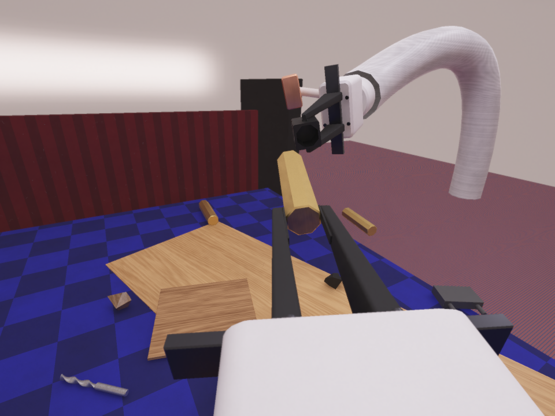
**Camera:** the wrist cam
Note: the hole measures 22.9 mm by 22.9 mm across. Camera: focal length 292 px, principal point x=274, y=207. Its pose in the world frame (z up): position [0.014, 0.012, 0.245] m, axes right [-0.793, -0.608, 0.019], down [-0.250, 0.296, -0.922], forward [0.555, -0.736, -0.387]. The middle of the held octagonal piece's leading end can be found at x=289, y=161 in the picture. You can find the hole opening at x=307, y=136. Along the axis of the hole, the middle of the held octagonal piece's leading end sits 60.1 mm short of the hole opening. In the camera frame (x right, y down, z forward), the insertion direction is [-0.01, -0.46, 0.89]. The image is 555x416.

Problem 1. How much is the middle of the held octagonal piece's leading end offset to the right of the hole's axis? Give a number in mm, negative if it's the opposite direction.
-23.6
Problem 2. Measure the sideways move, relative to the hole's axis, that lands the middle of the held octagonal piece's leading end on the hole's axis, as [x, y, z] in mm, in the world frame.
[-17.6, -12.9, 8.9]
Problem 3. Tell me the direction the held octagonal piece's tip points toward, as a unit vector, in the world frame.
[0.64, -0.75, 0.15]
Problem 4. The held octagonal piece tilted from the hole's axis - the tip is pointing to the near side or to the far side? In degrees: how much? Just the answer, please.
5 degrees to the near side
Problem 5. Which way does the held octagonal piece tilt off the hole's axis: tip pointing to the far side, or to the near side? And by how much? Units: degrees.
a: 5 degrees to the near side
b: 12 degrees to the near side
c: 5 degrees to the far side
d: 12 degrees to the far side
a
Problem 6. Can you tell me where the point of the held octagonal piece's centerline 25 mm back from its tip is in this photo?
x=292, y=173
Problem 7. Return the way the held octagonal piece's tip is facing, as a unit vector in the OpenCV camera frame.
[-0.05, -0.52, 0.85]
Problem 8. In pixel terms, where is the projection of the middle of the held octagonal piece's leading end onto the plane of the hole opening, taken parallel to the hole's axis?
x=286, y=144
